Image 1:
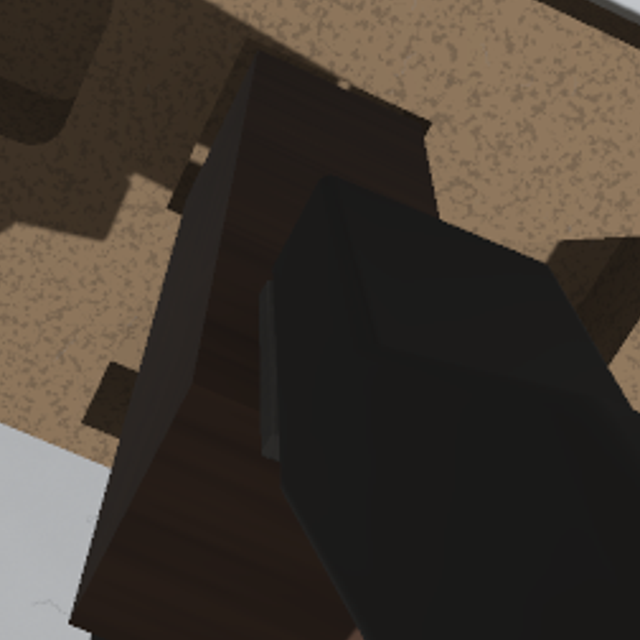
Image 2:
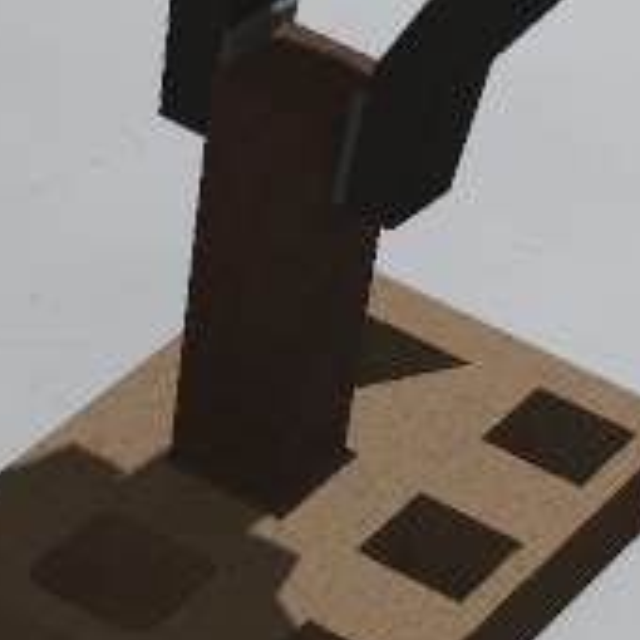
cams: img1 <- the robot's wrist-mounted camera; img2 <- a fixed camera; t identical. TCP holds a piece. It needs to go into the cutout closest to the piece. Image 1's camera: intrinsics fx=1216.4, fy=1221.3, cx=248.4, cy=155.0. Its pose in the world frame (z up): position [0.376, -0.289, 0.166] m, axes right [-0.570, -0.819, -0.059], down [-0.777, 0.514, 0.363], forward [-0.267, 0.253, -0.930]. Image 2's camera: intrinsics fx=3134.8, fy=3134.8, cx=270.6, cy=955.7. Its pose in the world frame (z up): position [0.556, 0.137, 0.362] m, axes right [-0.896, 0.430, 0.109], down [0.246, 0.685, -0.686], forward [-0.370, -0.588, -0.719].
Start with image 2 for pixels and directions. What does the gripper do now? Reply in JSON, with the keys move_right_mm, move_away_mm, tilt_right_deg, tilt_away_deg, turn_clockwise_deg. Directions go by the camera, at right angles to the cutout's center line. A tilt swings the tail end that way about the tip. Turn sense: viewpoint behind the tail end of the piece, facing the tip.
{"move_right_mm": 0.6, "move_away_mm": -0.7, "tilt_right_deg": 0, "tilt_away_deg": 0, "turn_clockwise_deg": 0}
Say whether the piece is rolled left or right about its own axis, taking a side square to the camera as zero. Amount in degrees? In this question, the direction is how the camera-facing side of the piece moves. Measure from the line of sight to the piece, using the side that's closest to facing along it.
29° left
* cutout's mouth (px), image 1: [296, 166]
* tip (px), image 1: [301, 162]
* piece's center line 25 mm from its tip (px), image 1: [296, 247]
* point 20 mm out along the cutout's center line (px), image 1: [292, 231]
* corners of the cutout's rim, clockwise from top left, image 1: [247, 36], [432, 122], [342, 286], [165, 208]
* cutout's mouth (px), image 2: [260, 456]
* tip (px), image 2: [257, 452]
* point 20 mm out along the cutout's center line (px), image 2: [272, 364]
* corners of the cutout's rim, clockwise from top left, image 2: [159, 460], [241, 394], [359, 453], [280, 521]
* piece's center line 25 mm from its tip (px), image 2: [273, 337]
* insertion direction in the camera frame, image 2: [-0.11, 0.69, 0.72]
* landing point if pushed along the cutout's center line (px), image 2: [257, 454]
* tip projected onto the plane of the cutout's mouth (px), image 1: [301, 161]
